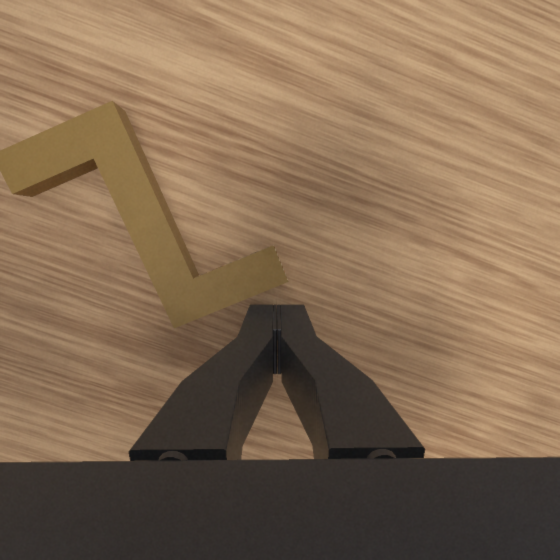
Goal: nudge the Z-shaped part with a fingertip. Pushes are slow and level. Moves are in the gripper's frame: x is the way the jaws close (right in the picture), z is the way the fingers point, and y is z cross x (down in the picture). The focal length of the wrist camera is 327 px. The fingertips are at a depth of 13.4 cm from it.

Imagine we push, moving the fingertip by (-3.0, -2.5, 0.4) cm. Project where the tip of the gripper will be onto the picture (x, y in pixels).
(202, 262)

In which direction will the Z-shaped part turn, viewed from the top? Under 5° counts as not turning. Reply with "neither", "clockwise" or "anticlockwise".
neither
